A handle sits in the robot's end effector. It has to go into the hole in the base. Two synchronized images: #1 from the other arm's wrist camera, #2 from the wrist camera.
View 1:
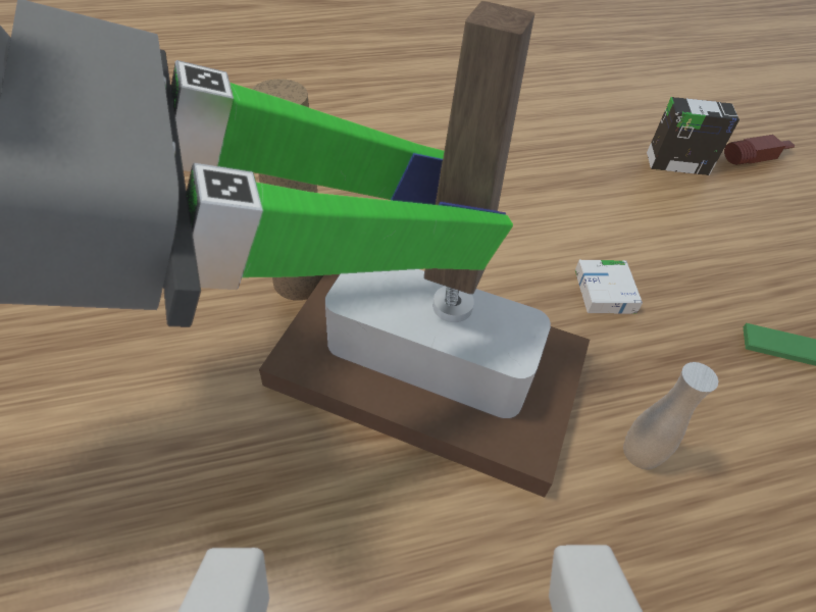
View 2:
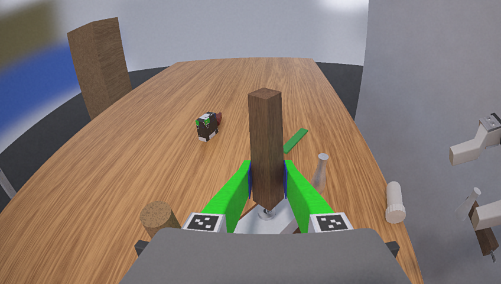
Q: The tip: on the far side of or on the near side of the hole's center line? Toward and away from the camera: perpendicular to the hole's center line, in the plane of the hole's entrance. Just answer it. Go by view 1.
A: Near side

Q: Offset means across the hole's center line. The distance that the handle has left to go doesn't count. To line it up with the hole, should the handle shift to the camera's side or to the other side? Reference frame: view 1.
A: the other side

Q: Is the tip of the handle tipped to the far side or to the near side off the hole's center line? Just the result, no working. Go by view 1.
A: Near side

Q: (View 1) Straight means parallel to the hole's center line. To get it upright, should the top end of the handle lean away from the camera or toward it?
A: toward
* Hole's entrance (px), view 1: (453, 300)
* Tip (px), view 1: (450, 301)
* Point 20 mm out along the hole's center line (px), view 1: (459, 270)
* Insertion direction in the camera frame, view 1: [-0.06, 0.64, 0.76]
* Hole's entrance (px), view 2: (266, 210)
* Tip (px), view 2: (268, 211)
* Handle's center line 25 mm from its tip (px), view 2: (268, 195)
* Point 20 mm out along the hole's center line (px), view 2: (266, 198)
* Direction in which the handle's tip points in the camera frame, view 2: [0.07, 0.85, 0.53]
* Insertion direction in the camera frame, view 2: [0.04, 0.84, 0.54]
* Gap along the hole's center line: 2.0 mm
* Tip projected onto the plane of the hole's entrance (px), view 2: (268, 212)
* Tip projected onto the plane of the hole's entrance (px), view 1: (450, 304)

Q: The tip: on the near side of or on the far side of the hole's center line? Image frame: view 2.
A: Near side

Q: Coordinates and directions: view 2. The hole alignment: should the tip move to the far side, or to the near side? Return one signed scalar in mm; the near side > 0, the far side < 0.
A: -2.7

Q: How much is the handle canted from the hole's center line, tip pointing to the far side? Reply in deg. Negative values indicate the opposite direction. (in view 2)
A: -1
